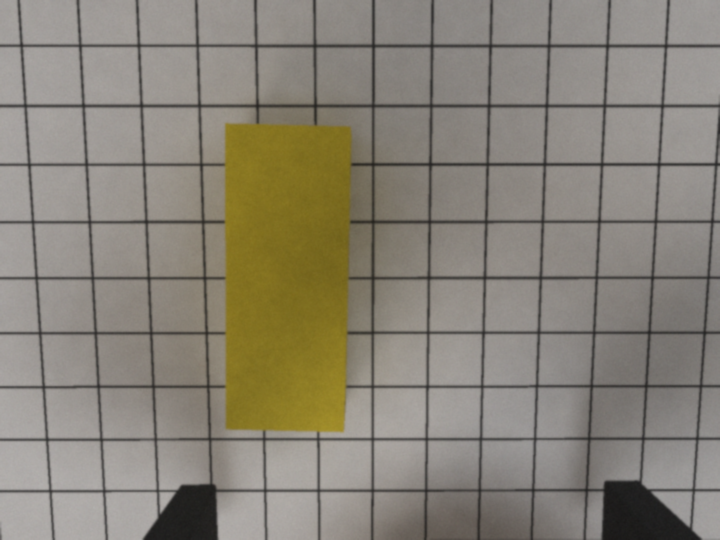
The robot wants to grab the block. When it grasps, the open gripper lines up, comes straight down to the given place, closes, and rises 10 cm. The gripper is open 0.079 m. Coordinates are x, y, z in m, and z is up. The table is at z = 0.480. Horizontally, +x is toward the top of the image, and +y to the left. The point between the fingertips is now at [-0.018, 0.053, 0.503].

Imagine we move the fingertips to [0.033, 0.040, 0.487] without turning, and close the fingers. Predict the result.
A finger hits the block on the way in.
